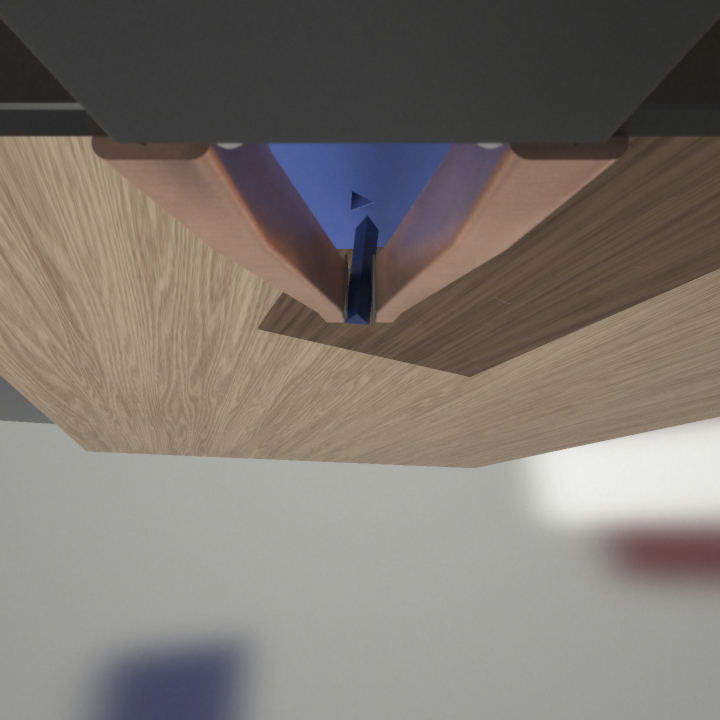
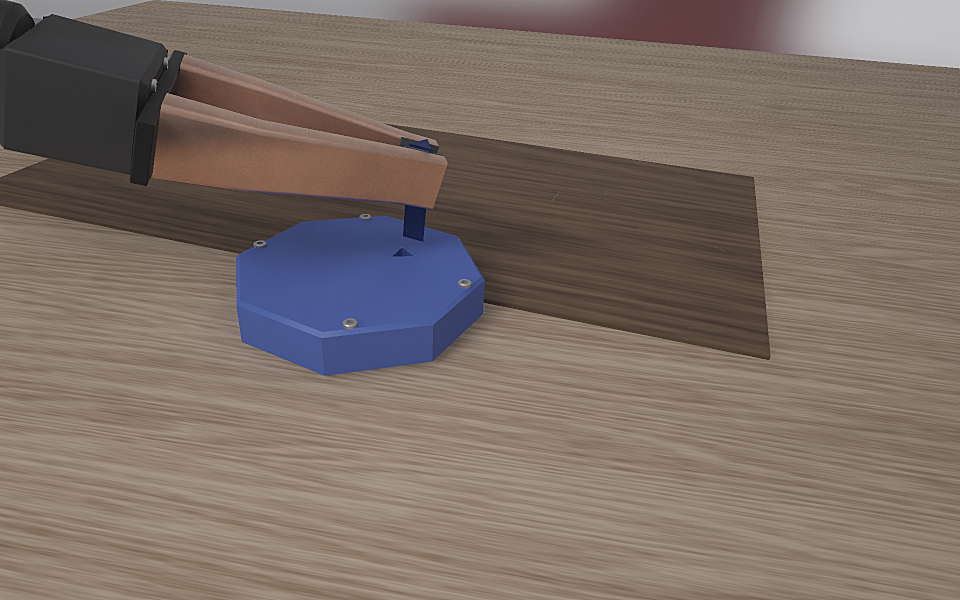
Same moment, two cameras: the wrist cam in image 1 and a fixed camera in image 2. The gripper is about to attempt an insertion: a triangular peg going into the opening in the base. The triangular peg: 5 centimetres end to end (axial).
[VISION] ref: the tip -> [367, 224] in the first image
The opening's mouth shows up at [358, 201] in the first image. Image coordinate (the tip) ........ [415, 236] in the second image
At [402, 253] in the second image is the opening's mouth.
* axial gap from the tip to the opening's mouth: 7 mm
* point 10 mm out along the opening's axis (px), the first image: [359, 218]

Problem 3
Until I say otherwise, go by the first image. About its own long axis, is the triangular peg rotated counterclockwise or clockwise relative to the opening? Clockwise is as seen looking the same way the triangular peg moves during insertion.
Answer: clockwise
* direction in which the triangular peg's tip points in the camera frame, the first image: [0.10, -0.93, 0.35]
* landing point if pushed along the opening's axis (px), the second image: [415, 248]
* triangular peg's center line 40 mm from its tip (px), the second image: [421, 163]
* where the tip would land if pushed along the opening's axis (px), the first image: [366, 213]

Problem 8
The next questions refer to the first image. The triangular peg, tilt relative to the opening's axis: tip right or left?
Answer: right

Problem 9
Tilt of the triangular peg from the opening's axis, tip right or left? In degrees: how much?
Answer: right, 7°

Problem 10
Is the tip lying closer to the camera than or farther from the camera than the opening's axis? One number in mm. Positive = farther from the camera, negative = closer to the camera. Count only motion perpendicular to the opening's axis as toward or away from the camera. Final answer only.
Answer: 7

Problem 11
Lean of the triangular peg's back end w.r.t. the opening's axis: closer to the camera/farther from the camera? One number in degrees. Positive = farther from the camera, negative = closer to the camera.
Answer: 3
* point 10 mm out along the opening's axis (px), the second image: [402, 234]
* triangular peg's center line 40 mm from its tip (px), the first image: [359, 300]

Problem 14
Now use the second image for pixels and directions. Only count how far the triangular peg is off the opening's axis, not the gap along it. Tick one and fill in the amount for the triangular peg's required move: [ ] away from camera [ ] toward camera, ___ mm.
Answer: Toward camera, 5 mm
